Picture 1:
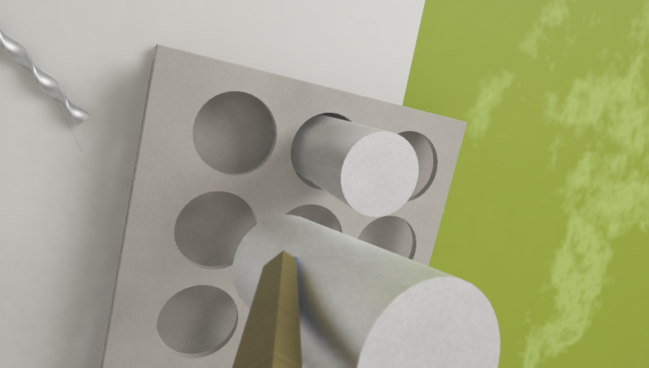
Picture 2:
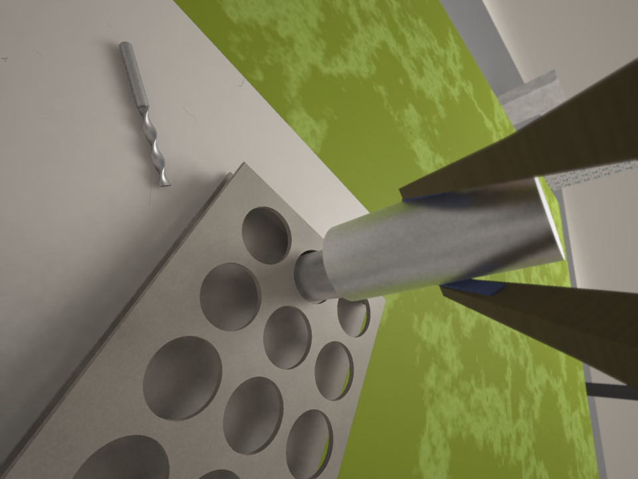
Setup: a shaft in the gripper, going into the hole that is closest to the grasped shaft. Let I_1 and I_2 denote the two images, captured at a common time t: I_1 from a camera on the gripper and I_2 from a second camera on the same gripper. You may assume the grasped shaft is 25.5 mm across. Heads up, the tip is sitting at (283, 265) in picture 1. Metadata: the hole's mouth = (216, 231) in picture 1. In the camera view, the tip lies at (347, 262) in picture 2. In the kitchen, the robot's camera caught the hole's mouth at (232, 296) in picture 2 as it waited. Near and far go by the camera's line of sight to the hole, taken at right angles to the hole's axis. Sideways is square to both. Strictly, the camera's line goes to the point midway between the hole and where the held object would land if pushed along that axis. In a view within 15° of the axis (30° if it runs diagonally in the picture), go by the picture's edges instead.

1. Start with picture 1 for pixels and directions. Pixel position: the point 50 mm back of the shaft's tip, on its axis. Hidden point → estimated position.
(406, 348)

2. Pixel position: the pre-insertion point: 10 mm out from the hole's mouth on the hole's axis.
(221, 240)

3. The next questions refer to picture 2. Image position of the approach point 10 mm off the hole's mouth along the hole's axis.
(244, 293)

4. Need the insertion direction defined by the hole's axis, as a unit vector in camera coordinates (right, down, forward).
[-0.68, 0.21, 0.70]

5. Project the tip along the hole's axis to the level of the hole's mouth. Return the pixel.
(253, 283)

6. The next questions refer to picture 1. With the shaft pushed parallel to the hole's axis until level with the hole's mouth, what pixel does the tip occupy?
(237, 204)

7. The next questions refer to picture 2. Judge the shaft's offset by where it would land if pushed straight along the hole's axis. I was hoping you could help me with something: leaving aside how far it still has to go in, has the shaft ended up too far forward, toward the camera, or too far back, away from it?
back

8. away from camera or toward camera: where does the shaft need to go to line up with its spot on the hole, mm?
toward camera, 11.2 mm

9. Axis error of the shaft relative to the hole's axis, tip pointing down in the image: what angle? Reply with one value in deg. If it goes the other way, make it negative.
3

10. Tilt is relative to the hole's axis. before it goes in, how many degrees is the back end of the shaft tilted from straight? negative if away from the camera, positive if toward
-8°

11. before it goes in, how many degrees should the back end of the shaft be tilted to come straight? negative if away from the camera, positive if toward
+8°

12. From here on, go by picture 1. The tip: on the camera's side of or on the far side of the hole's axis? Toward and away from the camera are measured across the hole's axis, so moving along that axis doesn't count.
Camera's side

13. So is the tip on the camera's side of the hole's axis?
Yes
